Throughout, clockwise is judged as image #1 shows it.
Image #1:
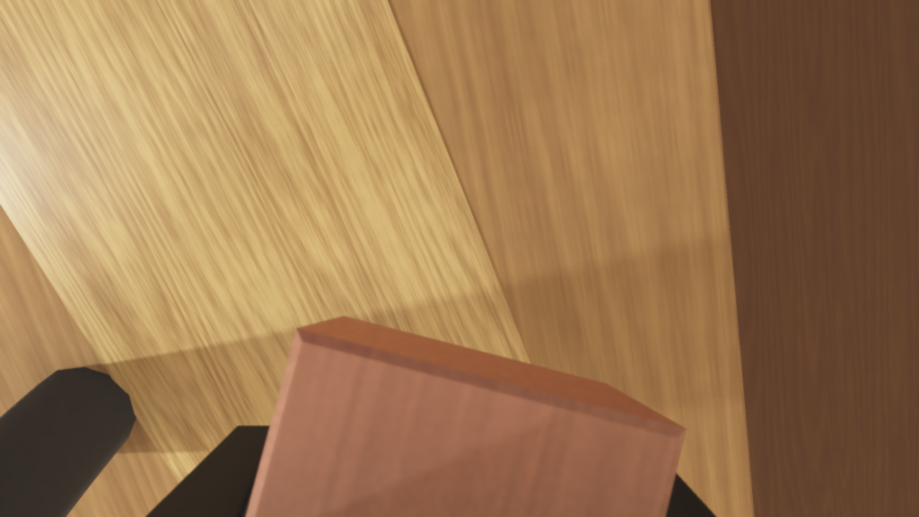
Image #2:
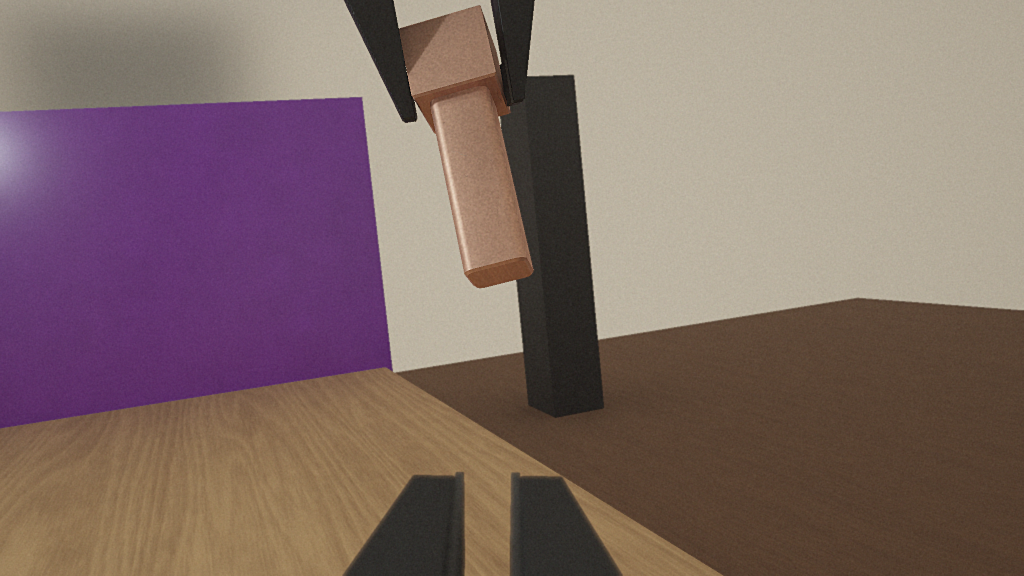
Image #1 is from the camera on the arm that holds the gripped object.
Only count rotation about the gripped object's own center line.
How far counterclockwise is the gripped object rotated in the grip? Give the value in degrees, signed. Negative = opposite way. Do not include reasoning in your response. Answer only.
-13.9
